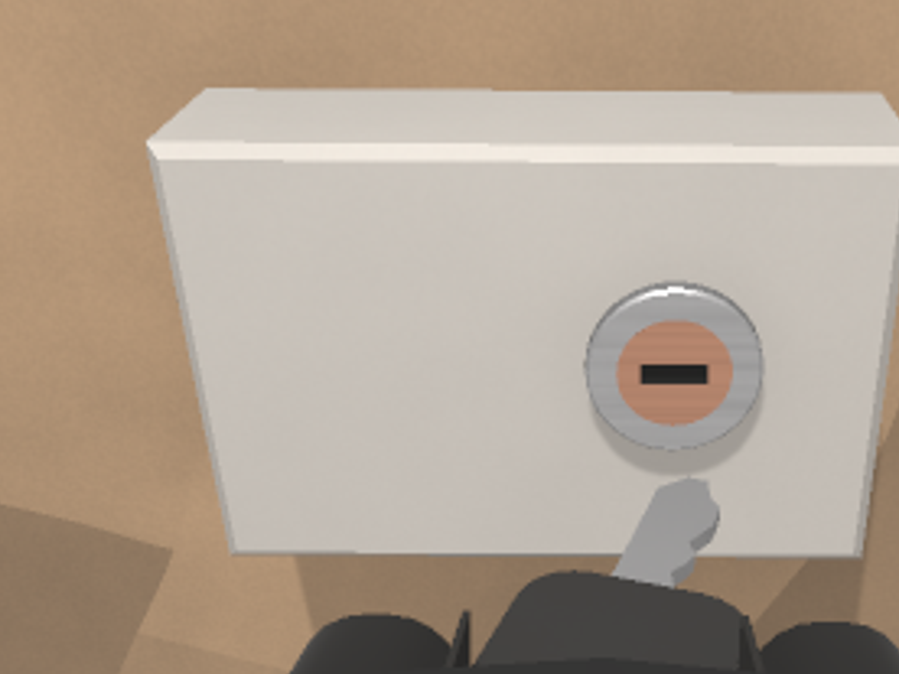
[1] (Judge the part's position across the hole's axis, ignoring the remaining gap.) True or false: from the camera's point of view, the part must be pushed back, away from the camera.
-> False
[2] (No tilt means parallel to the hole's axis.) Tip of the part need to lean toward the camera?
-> Yes
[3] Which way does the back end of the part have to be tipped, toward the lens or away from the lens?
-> Away from the lens
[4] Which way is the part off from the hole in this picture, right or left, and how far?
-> Right, 1 mm
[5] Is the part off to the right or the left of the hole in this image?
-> The right
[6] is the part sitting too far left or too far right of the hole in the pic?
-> too far right
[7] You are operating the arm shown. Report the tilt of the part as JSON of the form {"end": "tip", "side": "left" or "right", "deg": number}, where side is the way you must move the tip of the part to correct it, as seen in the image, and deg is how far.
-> {"end": "tip", "side": "left", "deg": 17}
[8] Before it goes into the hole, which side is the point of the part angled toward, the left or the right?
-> It's angled toward the right.
